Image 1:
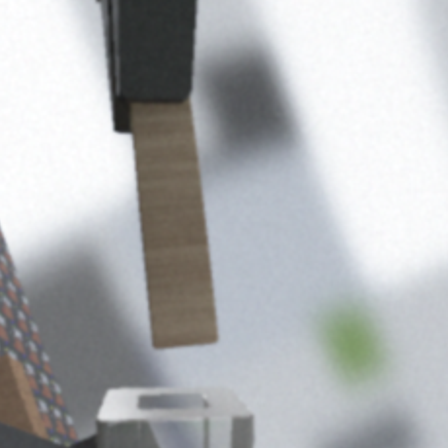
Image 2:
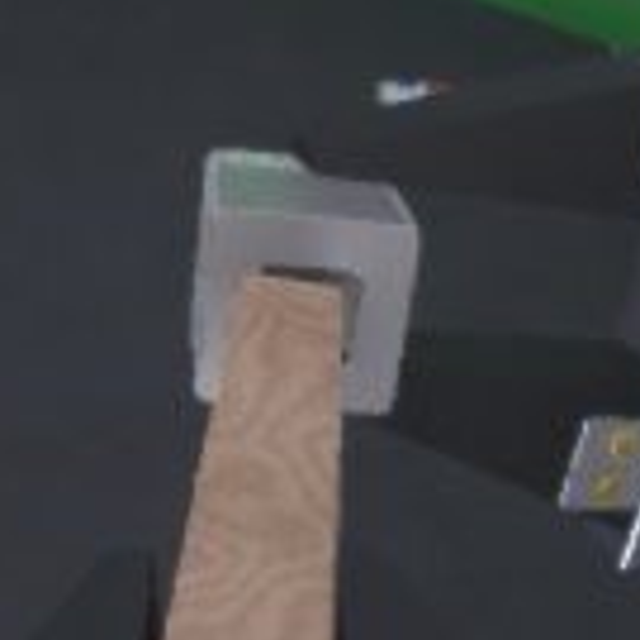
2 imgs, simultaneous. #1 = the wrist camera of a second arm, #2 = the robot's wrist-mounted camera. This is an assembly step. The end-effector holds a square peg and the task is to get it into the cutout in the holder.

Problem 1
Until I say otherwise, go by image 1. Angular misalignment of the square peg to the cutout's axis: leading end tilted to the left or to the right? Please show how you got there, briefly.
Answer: Leading end at [184, 346]
50 mm back along its center line: [159, 110]
If it were straight, that would be at [180, 96]
The difference has a component of 22.2 px to the left
At about 5.02 px/mm, that's 22.2 / 5.02 = 4.4 mm
Its rear end leans asin(4.4 / 50) = 5° that way, so its leading end points to the right
So: Right

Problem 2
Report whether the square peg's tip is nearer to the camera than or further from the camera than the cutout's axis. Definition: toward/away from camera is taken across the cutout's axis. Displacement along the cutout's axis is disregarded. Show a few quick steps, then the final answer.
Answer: Image 1: leading end at [184, 346], cutout at [172, 400]
Image 2: leading end at [285, 324], cutout at [306, 316]
Let g be the gap along the axis, d the offset away from image 1's camera, and s the offset to the right in image 1
s ≈ 2.4 mm
In image 1 it looks 10.3 mm out along the axis: 0.98 g + 0.22 d = 10.3
In image 2 it looks -2.5 mm across the axis (right is positive): -0.91 d + 0.41 s = -2.5
Solving: g = 9.7 mm, d = 3.8 mm
So: Further

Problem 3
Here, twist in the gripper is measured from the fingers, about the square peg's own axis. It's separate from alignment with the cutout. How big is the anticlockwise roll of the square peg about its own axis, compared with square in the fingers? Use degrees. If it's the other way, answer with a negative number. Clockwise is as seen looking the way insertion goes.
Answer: -7

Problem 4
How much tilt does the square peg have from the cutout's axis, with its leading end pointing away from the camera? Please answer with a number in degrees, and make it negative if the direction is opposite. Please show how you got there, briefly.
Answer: Leading end at [184, 346]
50 mm back along its center line: [159, 110]
If it were straight, that would be at [180, 96]
The difference has a component of 10.5 px further from the camera
At about 1.82 px/mm, that's 10.5 / 1.82 = 5.8 mm
Its rear end leans asin(5.8 / 50) = 7° that way, so its leading end points nearer to the camera
So: -7

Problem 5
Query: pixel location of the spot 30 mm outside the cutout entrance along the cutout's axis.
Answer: [170, 238]

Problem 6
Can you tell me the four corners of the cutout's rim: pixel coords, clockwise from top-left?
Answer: [138, 394], [202, 393], [210, 407], [137, 409]

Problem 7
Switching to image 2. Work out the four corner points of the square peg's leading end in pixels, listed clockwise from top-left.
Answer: [245, 276], [338, 289], [324, 371], [235, 358]

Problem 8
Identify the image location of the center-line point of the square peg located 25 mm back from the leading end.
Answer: [272, 437]

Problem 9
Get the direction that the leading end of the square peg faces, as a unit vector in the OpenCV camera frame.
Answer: [0.08, -0.48, 0.87]

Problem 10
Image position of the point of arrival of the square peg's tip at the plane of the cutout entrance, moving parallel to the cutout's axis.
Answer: [279, 294]

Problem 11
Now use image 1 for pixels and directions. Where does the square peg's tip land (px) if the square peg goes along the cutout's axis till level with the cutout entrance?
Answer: [184, 396]
